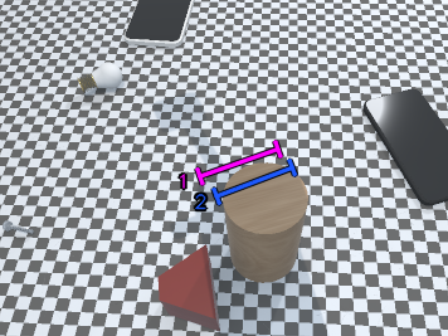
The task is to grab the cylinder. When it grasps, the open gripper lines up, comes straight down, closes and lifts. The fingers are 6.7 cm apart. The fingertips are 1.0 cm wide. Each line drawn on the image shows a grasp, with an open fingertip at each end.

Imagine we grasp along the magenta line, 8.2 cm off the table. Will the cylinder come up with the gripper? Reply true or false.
false
